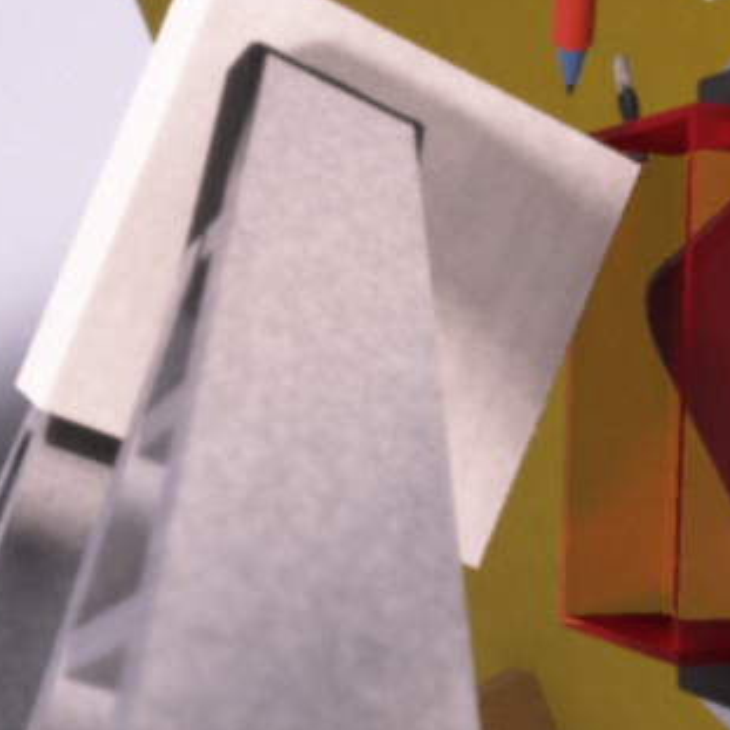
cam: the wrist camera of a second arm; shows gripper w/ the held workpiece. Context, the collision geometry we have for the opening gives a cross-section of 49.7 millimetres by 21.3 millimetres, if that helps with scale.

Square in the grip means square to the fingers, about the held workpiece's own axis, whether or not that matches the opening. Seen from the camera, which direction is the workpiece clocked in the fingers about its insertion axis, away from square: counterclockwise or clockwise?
clockwise

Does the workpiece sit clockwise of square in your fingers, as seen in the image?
Yes

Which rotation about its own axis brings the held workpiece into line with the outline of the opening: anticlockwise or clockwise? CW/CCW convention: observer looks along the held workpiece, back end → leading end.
Anticlockwise

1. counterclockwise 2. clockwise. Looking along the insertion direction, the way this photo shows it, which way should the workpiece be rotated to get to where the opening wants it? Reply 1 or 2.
1

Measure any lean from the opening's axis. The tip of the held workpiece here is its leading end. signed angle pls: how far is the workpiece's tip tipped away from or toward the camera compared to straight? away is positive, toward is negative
+4.2°

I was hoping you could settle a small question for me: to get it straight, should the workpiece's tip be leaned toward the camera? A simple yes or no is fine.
Yes

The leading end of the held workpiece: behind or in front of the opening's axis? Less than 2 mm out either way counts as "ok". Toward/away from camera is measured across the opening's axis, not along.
Behind

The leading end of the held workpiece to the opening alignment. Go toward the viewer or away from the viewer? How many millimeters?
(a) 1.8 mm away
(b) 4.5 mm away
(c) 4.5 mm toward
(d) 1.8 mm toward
c

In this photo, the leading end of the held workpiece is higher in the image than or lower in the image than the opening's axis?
Higher

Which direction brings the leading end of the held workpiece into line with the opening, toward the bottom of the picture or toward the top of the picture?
Down

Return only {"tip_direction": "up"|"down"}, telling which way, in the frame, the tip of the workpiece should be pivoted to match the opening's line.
{"tip_direction": "up"}

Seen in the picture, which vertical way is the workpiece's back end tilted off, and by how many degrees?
Up, 19.1°

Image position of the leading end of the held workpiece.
[527, 358]

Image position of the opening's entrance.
[622, 383]

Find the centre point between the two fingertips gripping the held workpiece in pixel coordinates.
[245, 180]

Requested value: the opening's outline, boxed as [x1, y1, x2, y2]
[564, 116, 689, 652]

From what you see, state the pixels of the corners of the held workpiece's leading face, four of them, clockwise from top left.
[573, 164], [642, 166], [478, 568], [422, 535]

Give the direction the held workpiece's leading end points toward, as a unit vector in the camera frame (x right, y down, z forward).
[0.84, 0.35, 0.42]

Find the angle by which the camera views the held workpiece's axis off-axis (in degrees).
61.5 degrees

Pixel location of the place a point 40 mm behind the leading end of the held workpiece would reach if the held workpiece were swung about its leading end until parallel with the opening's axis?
[130, 343]

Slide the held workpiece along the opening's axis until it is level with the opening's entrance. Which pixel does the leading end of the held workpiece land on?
[600, 360]
